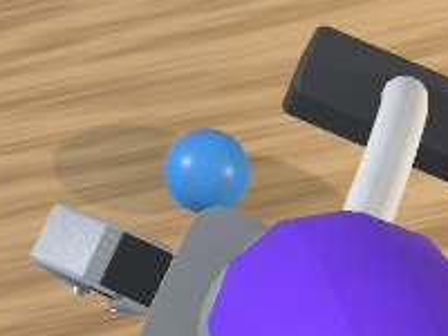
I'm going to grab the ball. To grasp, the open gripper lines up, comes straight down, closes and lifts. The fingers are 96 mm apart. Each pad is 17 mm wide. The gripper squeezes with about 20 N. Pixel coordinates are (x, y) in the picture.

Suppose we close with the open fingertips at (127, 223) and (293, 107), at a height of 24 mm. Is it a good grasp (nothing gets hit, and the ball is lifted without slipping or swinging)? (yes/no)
yes
